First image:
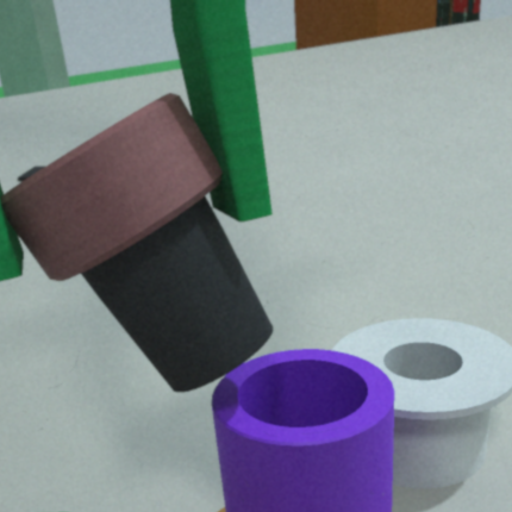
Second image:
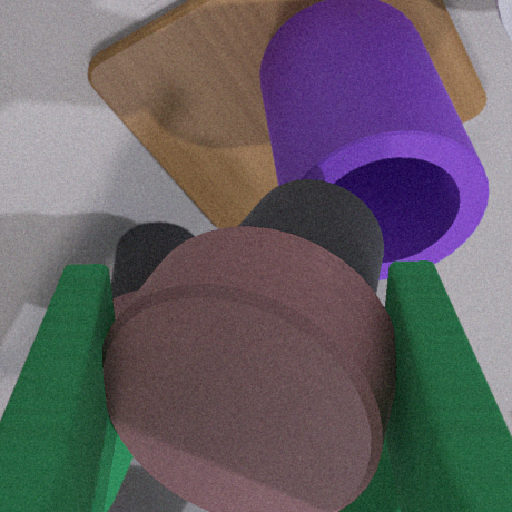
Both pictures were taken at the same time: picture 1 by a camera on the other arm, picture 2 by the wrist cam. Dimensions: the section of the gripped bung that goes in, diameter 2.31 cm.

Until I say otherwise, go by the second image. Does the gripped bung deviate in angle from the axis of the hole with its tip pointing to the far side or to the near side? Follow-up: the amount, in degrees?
21° to the far side
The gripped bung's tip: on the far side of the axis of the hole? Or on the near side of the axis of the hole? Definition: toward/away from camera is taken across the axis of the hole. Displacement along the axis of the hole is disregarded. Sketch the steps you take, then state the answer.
The second image: tip at (315, 241), hole at (387, 213)
The first image: tip at (222, 356), hole at (302, 391)
Let g be the gap along the axis, d the offset away from the second image's camera, and s the offset to the right in the second image
s ≈ -11.9 mm
In the second image it looks 0.8 mm out along the axis: 0.72 g + 0.7 d + 0.04 s = 0.8
In the first image it looks 6.6 mm out along the axis: 0.86 g - 0.43 d + 0.28 s = 6.6
Solving: g = 8.2 mm, d = -6.6 mm
So: Near side
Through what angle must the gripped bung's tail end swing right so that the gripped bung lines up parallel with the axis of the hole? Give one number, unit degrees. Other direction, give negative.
18
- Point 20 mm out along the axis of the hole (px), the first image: (297, 287)
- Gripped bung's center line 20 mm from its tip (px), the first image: (157, 256)
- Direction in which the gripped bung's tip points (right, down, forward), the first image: [0.48, 0.78, 0.40]
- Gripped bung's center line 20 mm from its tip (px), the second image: (278, 316)
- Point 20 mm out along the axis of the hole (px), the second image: (419, 310)
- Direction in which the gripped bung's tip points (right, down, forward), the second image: [0.32, -0.41, 0.85]
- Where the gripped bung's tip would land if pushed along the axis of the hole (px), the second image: (307, 203)
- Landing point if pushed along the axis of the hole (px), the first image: (227, 397)
